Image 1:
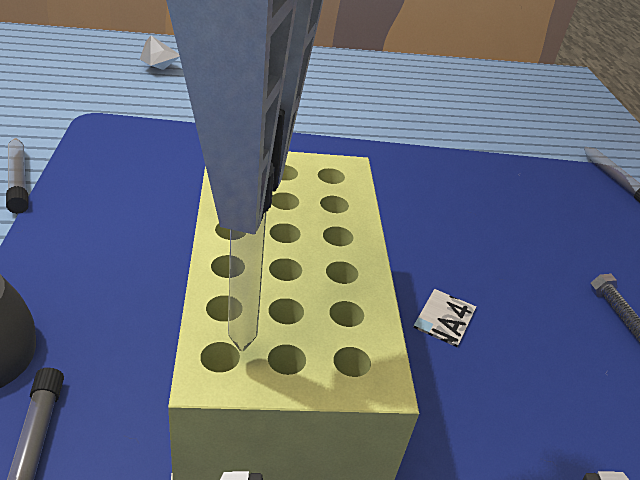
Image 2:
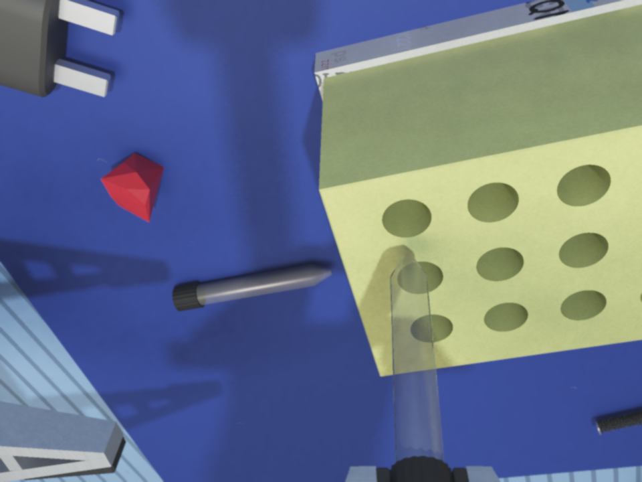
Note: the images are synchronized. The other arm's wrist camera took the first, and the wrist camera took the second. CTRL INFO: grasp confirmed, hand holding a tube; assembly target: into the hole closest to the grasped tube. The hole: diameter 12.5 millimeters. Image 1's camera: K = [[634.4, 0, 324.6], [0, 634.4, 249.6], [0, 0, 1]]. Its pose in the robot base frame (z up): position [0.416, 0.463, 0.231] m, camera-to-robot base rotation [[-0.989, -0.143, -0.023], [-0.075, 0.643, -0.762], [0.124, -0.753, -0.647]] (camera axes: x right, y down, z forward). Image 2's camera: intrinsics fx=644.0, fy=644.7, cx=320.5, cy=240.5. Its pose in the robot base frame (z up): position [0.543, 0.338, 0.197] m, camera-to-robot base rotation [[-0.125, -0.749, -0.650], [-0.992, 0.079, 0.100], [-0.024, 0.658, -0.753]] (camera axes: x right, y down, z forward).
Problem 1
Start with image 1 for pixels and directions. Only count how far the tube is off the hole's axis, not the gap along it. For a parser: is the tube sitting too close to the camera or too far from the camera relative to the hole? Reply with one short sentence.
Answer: It is too close to the camera.
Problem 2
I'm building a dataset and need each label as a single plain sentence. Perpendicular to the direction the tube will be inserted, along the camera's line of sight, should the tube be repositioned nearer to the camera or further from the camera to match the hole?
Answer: It should be repositioned further from the camera.
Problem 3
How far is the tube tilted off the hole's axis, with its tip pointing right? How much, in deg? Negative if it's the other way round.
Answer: 0
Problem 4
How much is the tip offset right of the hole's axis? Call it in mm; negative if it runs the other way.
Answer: 6.8
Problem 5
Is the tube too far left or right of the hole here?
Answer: right
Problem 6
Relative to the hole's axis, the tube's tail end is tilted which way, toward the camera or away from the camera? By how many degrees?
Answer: toward, 2°
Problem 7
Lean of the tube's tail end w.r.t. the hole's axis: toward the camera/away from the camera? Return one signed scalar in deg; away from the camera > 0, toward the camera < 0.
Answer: -2
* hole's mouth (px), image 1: (220, 356)
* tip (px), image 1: (242, 348)
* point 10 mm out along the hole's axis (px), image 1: (220, 336)
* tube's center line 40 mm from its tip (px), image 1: (246, 256)
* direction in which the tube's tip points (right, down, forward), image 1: [-0.12, 0.73, 0.67]
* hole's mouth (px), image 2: (406, 218)
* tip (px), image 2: (407, 256)
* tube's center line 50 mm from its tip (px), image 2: (417, 430)
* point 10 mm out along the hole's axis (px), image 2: (409, 245)
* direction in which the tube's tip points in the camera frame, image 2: [0.06, -0.66, 0.75]
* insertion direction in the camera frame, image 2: [0.02, -0.66, 0.75]
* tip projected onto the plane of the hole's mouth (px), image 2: (405, 239)
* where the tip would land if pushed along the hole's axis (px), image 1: (241, 361)
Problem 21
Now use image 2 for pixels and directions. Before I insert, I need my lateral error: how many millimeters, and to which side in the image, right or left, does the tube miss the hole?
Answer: 0.9 mm, left
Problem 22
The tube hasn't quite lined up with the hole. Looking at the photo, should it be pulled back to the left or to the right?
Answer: It should be pulled back to the right.
